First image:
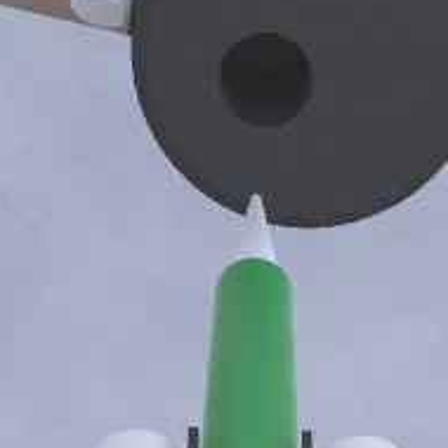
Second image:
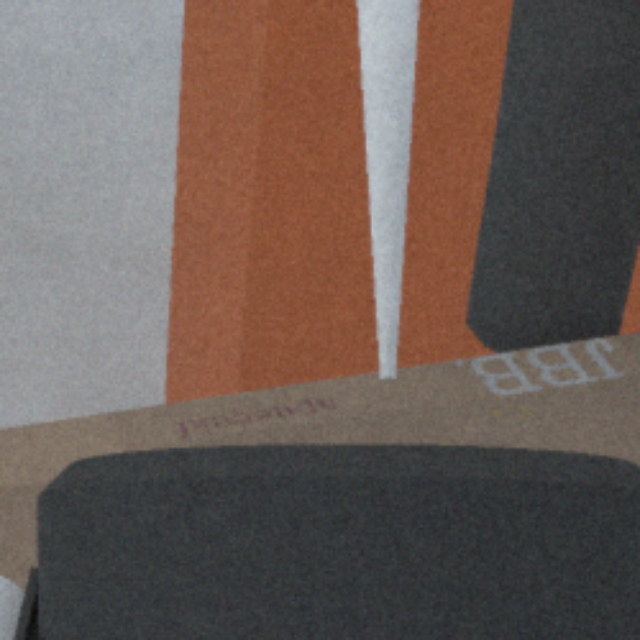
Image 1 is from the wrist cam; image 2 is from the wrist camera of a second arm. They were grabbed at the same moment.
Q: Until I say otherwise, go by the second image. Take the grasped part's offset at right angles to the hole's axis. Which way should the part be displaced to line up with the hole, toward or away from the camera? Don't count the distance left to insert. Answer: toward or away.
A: toward
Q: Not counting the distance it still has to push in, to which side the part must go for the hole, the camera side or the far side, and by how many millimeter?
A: To the camera side, 13 mm.
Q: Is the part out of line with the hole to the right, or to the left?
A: left
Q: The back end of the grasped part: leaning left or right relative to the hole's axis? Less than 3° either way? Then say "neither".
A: neither
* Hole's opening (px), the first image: (265, 80)
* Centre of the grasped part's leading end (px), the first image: (256, 198)
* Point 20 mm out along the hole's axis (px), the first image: (264, 114)
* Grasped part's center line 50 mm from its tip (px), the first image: (252, 329)
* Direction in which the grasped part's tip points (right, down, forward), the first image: [-0.01, -0.42, 0.91]
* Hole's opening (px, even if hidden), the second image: (417, 473)
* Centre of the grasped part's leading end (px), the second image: (388, 378)
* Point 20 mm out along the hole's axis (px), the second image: (418, 201)
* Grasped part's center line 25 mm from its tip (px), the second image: (388, 65)
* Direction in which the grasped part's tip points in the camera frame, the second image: [0.00, 1.00, 0.03]
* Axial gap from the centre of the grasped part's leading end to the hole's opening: 9 mm
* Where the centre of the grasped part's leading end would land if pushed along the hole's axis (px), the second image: (387, 485)
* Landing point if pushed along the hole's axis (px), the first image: (256, 181)
